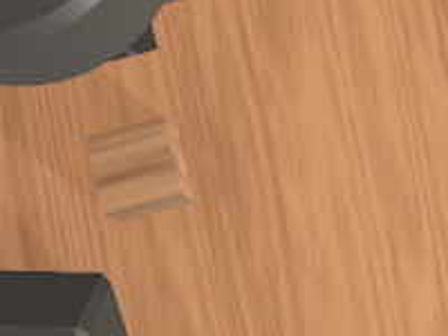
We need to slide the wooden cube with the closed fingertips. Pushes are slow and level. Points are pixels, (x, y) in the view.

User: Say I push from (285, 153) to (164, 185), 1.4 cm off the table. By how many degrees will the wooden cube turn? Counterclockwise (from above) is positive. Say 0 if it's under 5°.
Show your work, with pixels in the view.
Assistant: In the view, it goes mostly left.
The center of mass is at (141, 170).
The push's line passes below the center of mass.
Pushing left, below the center of mass, turns it clockwise.
Answer: -21
